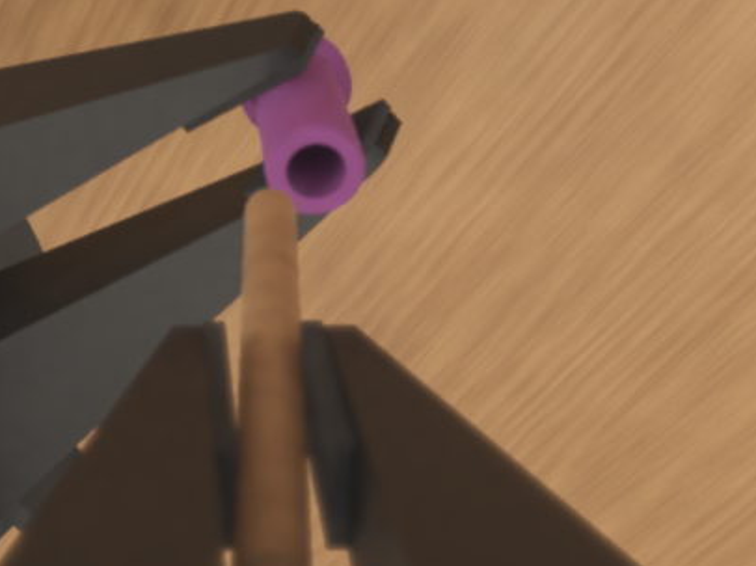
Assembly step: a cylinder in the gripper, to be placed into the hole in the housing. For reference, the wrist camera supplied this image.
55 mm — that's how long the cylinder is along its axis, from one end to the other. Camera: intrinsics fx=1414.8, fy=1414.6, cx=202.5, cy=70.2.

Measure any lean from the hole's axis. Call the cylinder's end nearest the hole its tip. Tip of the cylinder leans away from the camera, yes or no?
Yes

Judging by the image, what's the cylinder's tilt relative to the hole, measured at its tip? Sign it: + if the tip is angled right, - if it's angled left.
4°
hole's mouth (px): (315, 171)
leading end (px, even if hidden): (270, 209)
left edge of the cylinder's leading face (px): (253, 212)
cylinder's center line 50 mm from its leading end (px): (271, 542)
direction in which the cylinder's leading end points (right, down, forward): [0.04, -0.31, 0.95]
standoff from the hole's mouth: 7.9 mm
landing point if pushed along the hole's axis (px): (264, 173)
